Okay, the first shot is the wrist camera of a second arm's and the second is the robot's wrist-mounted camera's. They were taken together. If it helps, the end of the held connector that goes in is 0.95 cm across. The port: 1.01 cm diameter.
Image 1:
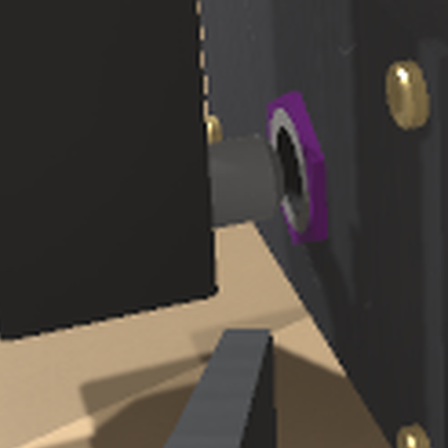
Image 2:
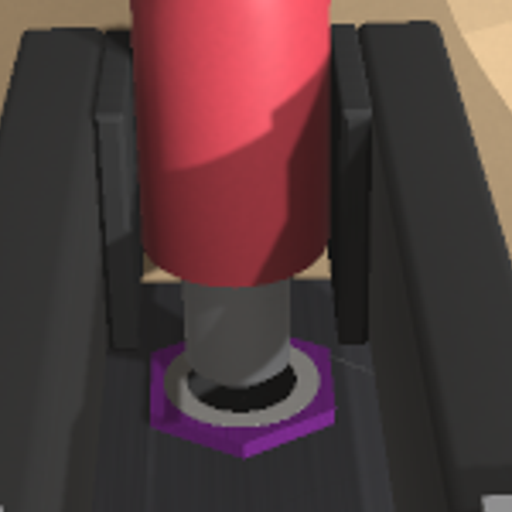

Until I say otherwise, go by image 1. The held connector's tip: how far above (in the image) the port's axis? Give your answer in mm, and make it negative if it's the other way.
0.0
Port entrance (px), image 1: [289, 170]
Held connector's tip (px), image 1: [276, 173]
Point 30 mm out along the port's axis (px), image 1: [18, 223]
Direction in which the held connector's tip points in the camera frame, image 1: [0.92, -0.13, 0.36]
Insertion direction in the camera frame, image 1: [0.92, -0.14, 0.36]
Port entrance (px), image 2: [241, 380]
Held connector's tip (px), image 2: [238, 366]
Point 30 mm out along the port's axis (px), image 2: [234, 88]
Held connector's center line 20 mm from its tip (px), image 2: [233, 177]
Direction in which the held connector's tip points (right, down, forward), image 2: [0.00, 0.94, 0.35]
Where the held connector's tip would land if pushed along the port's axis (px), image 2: [239, 380]
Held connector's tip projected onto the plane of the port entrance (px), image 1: [290, 171]
